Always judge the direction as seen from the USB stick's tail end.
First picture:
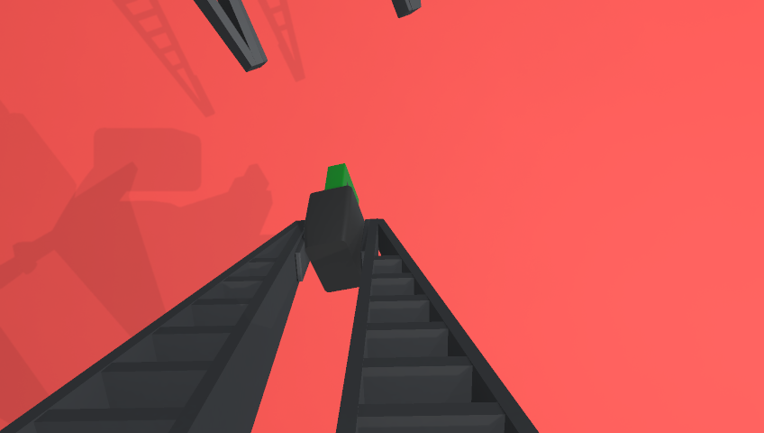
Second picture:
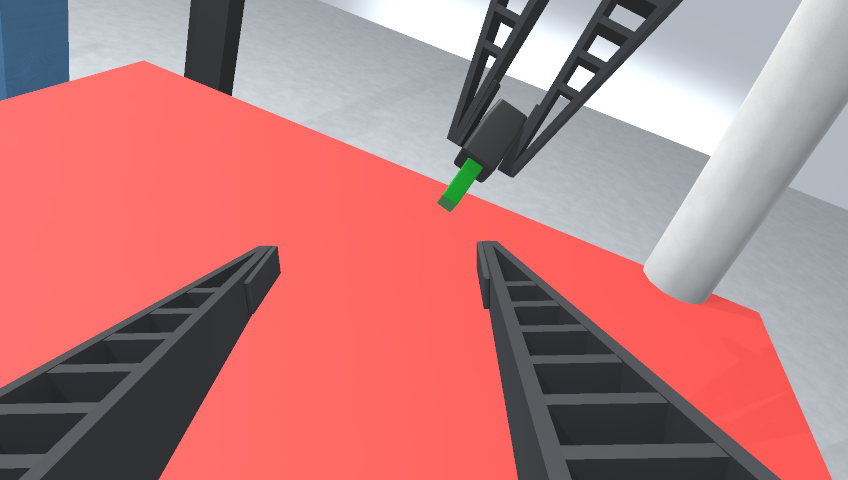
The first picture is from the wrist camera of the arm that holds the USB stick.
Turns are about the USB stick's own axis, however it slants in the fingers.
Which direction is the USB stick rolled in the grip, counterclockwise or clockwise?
counterclockwise
